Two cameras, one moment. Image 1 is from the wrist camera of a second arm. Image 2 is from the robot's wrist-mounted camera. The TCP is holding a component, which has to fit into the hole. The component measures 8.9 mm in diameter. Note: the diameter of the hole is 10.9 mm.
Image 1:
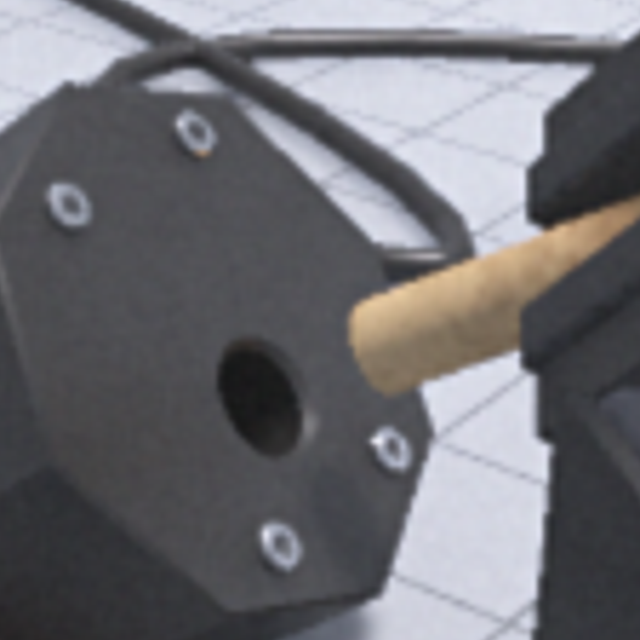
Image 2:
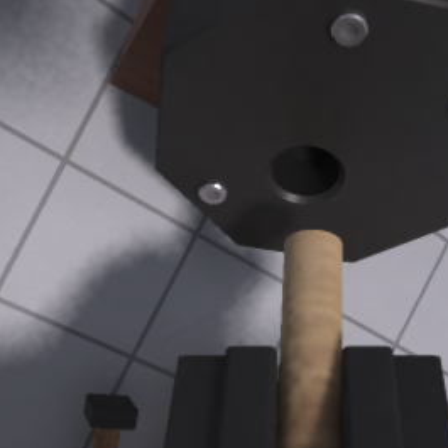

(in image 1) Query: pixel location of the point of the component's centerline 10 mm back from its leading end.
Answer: (469, 315)
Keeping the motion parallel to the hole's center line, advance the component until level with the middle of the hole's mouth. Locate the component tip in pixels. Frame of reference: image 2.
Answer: (313, 186)
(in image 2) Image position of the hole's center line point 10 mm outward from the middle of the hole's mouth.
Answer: (304, 222)
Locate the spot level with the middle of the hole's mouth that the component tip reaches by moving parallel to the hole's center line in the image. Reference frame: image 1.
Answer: (286, 398)
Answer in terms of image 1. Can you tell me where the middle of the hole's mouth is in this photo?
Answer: (267, 398)
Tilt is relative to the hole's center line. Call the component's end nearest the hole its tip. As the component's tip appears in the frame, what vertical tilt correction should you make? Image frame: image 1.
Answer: Tip tilted down
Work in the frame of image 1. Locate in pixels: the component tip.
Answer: (379, 348)
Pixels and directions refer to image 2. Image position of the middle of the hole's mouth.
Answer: (305, 176)
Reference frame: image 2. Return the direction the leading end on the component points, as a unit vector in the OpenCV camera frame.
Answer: [0.02, -0.91, 0.40]
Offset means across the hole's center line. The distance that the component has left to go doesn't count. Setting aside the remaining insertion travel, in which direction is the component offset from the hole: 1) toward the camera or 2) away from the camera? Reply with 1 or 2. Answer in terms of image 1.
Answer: 2
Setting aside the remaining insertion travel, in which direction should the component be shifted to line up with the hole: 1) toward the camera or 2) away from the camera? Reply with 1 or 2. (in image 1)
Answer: 1
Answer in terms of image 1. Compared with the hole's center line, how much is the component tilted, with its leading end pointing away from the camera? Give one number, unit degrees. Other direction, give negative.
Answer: -6
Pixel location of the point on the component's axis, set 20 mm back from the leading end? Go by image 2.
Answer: (310, 367)
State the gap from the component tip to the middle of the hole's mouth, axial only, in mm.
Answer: 12.5
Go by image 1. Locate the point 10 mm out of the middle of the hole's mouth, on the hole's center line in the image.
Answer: (341, 358)
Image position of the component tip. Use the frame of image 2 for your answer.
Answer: (313, 245)
